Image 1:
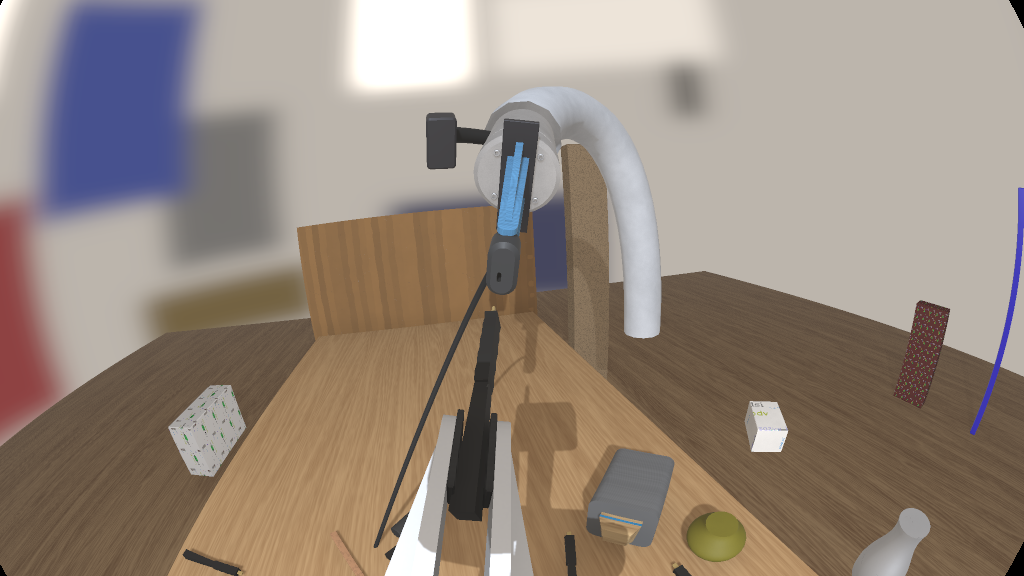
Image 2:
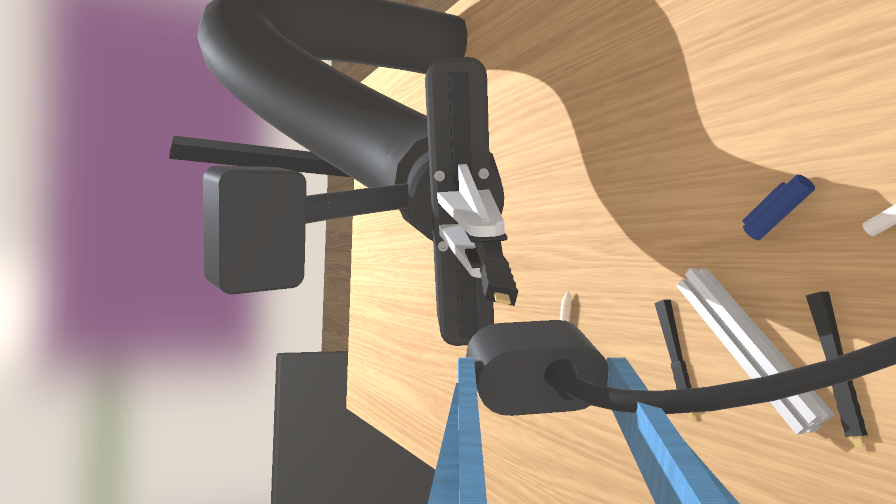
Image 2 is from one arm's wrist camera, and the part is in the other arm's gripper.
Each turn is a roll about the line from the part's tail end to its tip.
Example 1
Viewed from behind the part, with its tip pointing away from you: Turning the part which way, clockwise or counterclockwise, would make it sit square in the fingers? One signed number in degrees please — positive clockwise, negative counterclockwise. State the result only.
15
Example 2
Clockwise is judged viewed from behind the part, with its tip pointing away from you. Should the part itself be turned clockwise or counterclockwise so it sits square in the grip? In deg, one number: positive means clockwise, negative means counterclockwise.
15
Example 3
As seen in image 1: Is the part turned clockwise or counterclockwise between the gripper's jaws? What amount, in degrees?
counterclockwise, 15 degrees
